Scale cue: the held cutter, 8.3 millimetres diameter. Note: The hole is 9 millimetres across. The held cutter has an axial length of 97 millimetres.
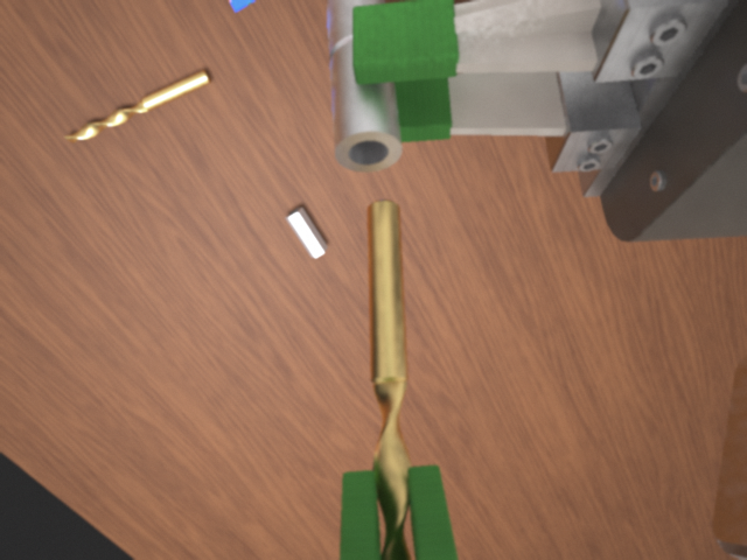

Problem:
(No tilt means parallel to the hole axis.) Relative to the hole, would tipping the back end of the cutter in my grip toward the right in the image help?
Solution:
Yes
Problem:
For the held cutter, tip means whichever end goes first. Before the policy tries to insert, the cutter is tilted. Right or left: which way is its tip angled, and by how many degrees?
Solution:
Right, 3 degrees
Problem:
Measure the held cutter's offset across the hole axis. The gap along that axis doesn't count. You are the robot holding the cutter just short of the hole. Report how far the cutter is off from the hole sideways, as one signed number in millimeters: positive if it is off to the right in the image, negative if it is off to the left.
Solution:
+2.4 mm
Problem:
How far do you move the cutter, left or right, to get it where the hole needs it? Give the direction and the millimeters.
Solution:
2.4 mm left
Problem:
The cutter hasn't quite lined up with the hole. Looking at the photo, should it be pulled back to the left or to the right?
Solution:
It should be pulled back to the left.
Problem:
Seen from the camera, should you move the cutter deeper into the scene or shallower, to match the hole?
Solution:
Shallower
